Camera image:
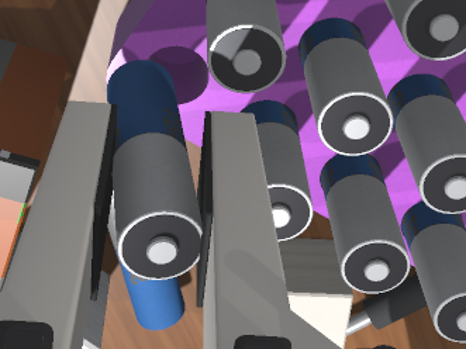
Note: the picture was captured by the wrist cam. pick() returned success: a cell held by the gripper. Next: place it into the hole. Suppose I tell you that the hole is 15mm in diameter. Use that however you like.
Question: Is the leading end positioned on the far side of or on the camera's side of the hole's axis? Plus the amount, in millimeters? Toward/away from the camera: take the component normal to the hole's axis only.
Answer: camera's side, 1 mm
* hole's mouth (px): (175, 75)
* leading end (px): (140, 88)
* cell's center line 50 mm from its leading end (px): (161, 247)
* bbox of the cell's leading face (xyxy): [106, 59, 173, 116]
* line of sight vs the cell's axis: 31 degrees
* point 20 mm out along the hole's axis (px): (173, 124)
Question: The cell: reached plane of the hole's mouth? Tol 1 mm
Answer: no
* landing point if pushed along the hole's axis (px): (142, 67)
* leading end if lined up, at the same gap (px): (174, 96)
